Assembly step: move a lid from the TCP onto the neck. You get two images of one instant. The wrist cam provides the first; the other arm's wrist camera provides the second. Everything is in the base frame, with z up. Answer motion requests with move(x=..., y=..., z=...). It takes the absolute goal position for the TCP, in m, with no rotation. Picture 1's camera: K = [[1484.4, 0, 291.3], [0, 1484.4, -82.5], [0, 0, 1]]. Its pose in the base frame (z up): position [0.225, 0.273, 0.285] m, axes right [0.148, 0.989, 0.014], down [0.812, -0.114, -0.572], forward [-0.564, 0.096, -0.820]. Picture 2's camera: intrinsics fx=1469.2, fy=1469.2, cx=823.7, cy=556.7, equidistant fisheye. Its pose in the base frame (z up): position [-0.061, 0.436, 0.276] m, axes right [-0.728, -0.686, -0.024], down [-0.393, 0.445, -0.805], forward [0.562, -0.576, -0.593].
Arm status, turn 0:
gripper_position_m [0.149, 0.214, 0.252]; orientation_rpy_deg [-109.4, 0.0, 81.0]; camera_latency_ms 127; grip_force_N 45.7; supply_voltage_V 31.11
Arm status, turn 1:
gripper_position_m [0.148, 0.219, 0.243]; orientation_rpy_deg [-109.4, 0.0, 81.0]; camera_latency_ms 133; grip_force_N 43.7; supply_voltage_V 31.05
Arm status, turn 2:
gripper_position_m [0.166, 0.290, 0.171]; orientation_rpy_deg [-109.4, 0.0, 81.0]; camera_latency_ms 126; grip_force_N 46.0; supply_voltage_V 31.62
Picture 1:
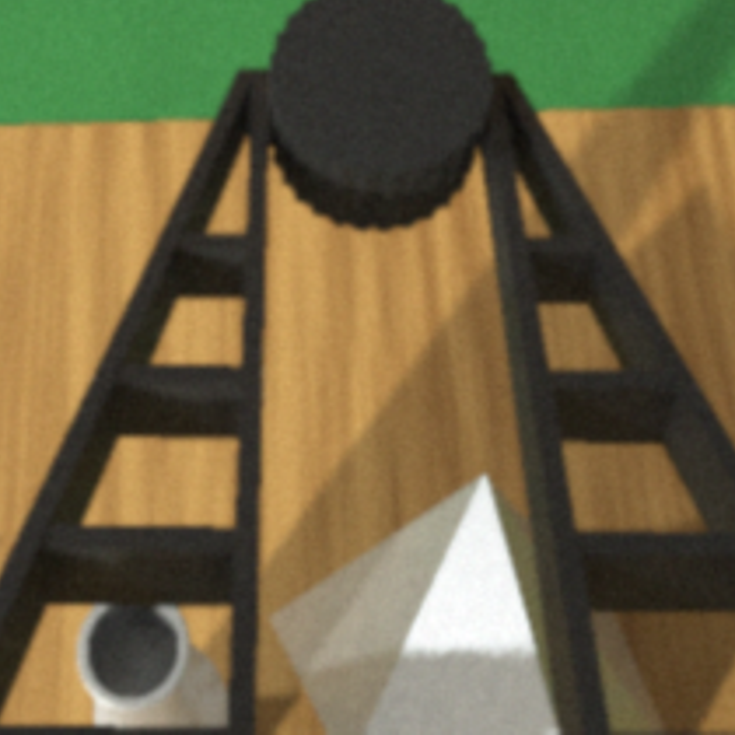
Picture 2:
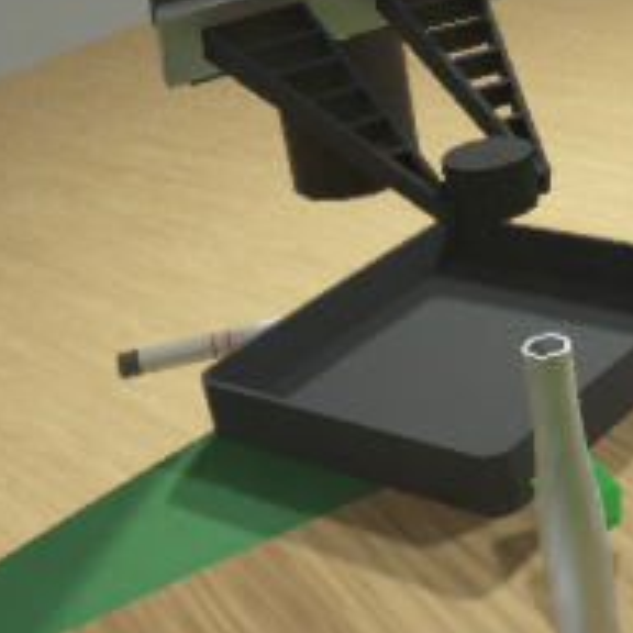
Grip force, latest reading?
46.0 N
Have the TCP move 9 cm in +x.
move(x=0.256, y=0.290, z=0.171)
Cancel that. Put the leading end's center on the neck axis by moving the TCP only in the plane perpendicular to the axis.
move(x=0.195, y=0.263, z=0.171)
